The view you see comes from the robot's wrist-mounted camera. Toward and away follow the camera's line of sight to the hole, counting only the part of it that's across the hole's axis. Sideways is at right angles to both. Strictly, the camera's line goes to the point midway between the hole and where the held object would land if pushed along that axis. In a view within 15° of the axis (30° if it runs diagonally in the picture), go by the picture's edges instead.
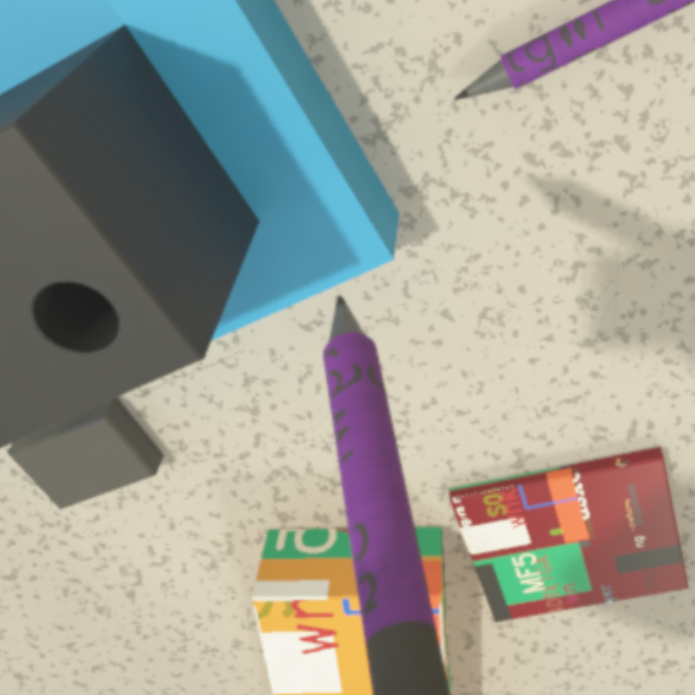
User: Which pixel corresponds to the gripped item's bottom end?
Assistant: (339, 297)
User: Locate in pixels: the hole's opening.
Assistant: (75, 319)
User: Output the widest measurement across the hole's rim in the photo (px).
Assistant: 90
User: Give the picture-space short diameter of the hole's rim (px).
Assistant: 66
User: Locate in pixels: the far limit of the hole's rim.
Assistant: (65, 349)
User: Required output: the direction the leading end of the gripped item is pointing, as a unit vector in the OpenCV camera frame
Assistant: [-0.21, -0.65, 0.73]
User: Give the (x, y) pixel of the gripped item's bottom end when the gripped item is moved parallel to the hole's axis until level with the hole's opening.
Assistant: (342, 286)
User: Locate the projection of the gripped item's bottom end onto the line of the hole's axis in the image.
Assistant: (68, 330)
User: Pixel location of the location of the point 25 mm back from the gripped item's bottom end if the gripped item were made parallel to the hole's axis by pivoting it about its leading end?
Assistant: (316, 410)
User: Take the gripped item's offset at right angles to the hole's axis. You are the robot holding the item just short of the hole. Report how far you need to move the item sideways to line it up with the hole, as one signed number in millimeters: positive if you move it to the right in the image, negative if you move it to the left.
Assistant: -31.8 mm
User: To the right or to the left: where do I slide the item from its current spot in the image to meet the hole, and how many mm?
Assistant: To the left, 31.8 mm
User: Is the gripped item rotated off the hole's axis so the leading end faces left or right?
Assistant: left
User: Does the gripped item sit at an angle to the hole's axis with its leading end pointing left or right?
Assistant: left
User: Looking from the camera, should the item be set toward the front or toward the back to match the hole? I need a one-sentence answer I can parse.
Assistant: It should be set toward the back.
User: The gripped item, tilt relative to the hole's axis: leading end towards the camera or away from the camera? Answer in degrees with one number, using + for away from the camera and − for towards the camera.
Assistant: -2
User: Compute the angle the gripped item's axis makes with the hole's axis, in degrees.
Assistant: 15
